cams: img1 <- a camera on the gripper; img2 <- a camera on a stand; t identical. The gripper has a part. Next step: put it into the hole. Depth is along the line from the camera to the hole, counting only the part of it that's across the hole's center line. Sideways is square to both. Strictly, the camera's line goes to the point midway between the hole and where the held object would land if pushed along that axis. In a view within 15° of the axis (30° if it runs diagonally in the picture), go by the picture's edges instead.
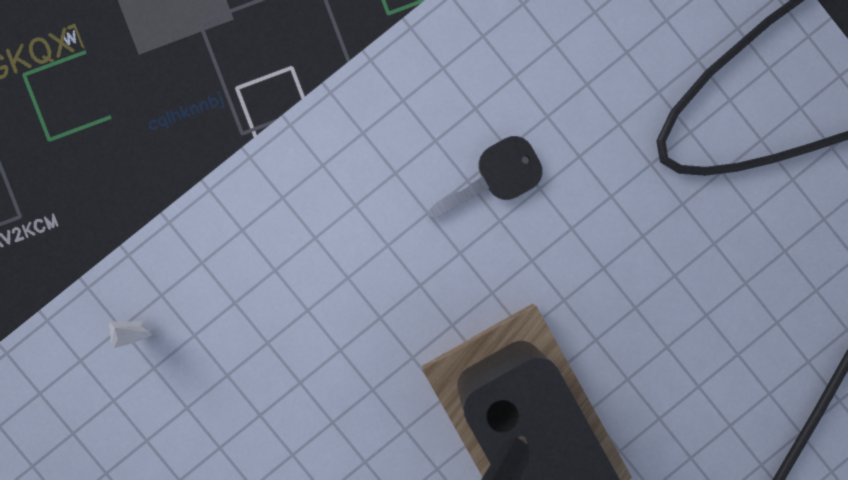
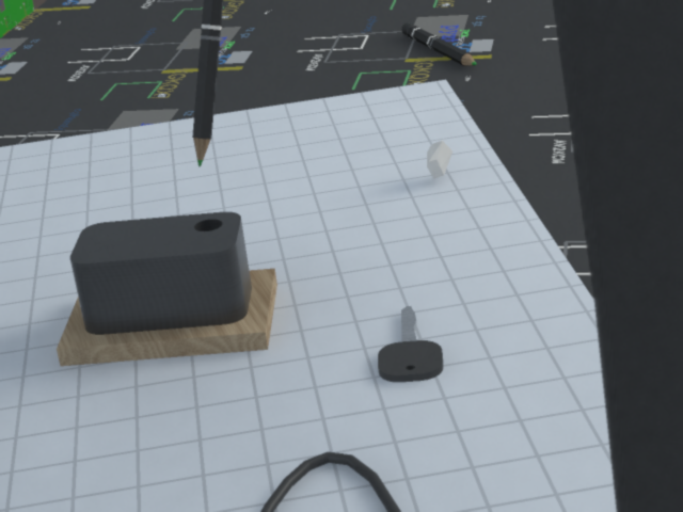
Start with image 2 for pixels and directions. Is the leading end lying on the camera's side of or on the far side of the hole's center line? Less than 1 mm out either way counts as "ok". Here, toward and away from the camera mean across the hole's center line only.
Camera's side
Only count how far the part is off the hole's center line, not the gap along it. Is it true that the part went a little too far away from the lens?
No
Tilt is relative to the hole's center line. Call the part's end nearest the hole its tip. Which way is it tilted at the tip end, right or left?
left
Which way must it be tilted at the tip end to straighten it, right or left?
right
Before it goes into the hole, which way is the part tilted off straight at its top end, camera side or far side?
Far side
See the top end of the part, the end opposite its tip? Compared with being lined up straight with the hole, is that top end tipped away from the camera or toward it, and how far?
Away from the camera, 16 degrees.
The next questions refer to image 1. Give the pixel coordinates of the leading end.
[523, 437]
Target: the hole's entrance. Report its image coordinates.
[502, 416]
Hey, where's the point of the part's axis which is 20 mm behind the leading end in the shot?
[512, 458]
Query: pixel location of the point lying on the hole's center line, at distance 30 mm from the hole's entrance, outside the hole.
[516, 444]
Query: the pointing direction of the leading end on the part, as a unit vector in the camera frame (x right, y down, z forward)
[0.35, 0.01, 0.94]
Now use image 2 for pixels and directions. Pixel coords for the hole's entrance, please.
[208, 225]
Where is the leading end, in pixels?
[199, 166]
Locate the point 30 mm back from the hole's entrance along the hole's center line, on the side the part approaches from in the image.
[198, 165]
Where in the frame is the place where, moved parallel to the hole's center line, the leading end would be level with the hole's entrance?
[209, 228]
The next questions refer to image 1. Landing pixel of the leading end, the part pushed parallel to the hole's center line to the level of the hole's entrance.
[508, 409]
